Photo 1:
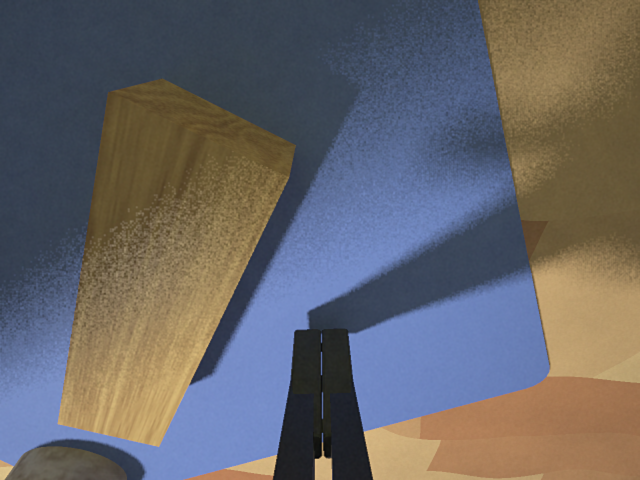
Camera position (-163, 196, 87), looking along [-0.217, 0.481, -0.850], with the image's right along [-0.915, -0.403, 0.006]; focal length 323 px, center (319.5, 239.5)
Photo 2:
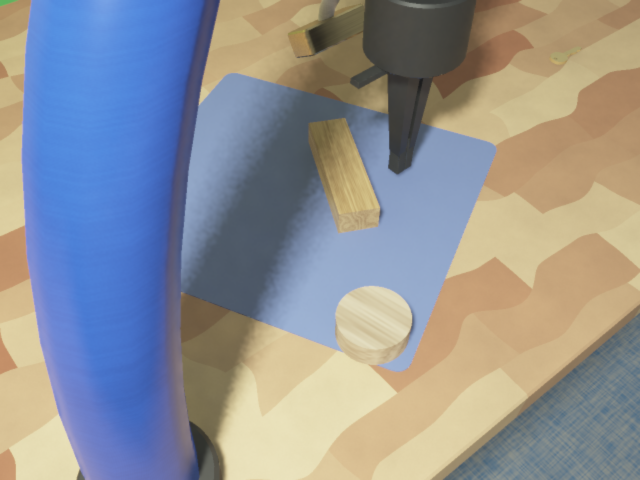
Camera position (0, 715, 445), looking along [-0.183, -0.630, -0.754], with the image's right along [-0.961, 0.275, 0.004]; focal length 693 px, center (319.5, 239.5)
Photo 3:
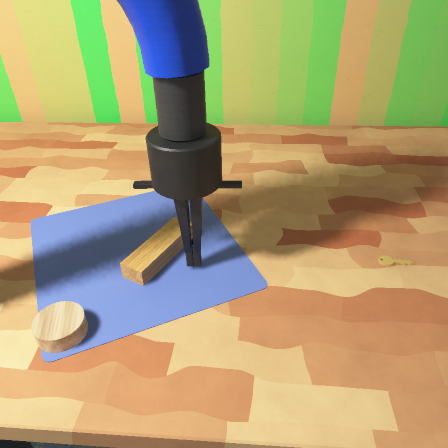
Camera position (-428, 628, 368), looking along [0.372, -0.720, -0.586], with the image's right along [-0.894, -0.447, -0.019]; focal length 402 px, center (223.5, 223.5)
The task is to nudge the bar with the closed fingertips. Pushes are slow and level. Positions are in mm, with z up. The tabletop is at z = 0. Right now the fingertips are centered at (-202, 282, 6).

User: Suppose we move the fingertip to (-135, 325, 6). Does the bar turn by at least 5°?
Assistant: Yes.
